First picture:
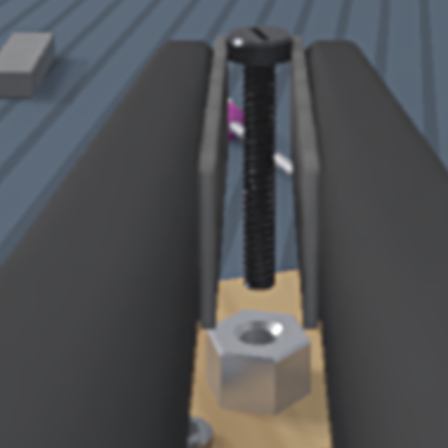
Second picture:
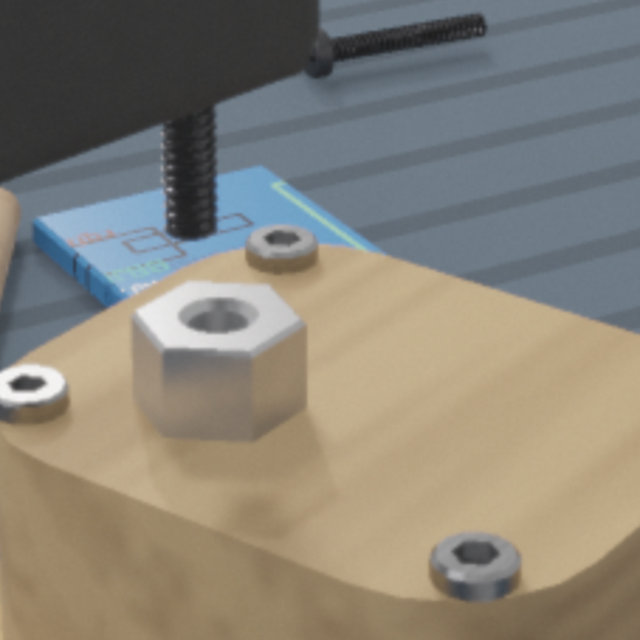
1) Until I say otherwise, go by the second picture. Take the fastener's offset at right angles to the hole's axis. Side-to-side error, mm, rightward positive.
-1.8 mm

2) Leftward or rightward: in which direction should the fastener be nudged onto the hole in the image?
Rightward

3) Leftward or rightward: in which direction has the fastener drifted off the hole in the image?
Leftward

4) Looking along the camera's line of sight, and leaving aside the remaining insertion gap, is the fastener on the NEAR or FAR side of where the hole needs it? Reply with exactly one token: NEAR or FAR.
NEAR

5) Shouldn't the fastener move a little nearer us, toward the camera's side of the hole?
No
